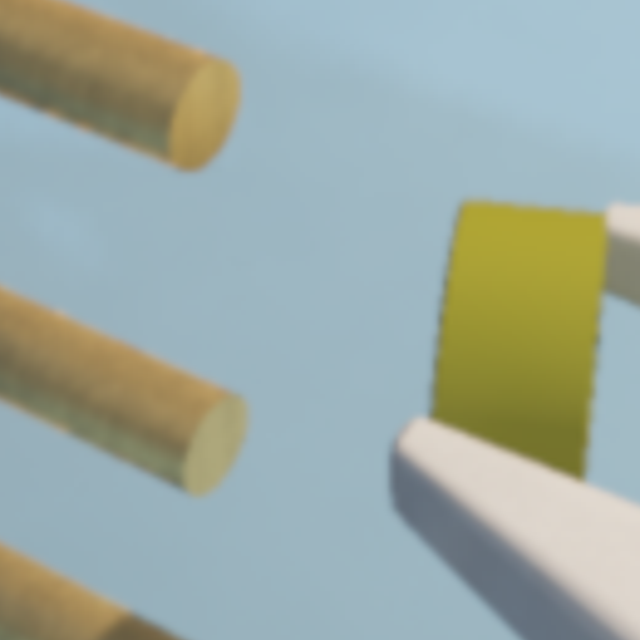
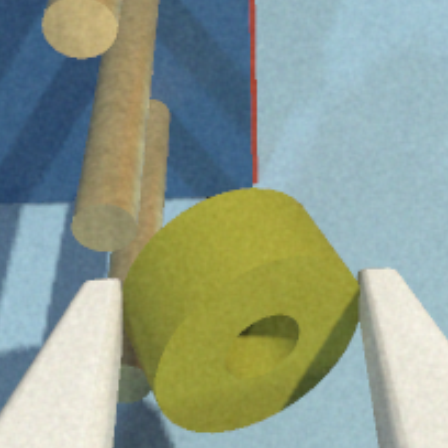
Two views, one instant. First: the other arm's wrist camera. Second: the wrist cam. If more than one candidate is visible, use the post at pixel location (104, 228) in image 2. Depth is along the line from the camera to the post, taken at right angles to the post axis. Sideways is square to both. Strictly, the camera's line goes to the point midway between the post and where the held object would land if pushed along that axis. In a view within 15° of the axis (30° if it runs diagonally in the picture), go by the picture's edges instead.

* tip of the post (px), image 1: [217, 445]
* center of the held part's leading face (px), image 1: [448, 354]
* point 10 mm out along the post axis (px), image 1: [331, 500]
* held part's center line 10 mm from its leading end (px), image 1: [582, 369]
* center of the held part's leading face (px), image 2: [219, 272]
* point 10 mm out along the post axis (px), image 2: [95, 293]
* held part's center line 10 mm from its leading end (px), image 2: [259, 340]
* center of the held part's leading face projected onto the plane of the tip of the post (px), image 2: [219, 201]
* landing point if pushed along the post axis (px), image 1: [325, 301]

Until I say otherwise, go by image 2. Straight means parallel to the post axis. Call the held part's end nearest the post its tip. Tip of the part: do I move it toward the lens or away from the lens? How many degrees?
Toward the lens, 3°

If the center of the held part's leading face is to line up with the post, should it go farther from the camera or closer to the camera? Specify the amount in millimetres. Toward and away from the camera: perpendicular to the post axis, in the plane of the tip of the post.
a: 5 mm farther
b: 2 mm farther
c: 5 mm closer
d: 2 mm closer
a

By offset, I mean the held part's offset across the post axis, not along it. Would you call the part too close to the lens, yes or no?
Yes

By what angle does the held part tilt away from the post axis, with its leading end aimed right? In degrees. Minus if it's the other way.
-23

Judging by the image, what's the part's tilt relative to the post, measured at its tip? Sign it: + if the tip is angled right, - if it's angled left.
-23°

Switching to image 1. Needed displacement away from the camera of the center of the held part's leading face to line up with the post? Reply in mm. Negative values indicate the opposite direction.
-7

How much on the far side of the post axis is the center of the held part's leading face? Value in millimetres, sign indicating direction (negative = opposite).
7
